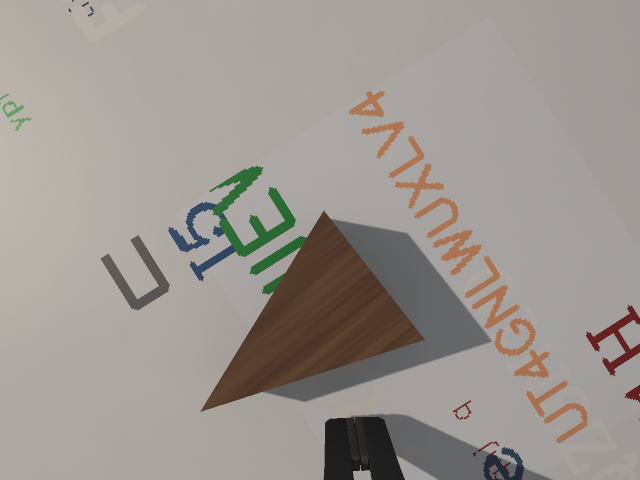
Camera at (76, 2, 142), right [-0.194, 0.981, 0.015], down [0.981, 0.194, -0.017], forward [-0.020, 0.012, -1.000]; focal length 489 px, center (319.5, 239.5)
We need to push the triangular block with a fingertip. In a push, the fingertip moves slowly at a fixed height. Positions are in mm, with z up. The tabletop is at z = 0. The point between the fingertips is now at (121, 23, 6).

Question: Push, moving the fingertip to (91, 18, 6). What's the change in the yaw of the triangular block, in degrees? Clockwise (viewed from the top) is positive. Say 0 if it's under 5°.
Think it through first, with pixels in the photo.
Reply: The push goes from (354, 422) to (359, 310).
In the photo, it goes mostly up.
The center of mass is at (316, 313).
The push's line passes right of the center of mass.
Pushing up, right of the center of mass, turns it counterclockwise.
Answer: -17

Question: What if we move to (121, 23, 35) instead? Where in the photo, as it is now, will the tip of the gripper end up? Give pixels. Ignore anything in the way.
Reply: (365, 470)
